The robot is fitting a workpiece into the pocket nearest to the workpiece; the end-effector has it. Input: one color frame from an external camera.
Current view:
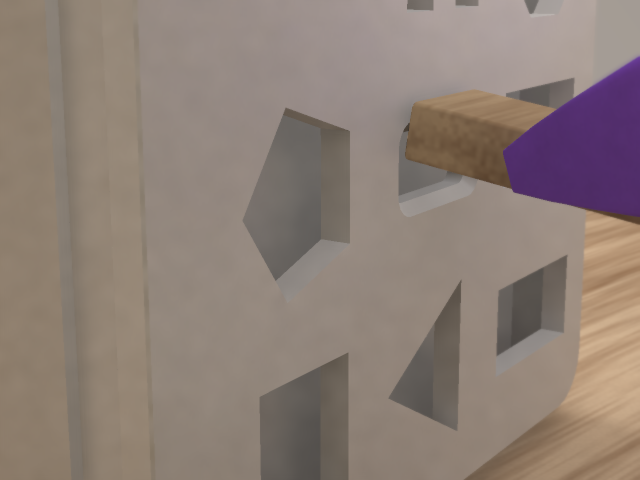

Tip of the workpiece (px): (441, 123)
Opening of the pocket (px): (441, 160)
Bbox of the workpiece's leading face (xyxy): [403, 88, 476, 160]
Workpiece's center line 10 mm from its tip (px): (495, 137)
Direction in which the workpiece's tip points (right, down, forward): [-0.82, -0.27, 0.50]
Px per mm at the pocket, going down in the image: 6.0
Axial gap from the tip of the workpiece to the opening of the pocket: 0.9 mm
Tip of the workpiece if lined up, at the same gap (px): (445, 160)
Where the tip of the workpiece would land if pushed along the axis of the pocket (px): (436, 122)

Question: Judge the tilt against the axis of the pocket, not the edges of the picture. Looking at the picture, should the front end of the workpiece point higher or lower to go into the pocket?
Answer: lower

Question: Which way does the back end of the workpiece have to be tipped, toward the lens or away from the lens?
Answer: Toward the lens

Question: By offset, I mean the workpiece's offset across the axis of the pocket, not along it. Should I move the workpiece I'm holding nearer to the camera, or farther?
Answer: I should move it farther.

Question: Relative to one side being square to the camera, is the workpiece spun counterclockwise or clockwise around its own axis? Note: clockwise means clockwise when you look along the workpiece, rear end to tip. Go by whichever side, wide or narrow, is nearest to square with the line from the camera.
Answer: Counterclockwise
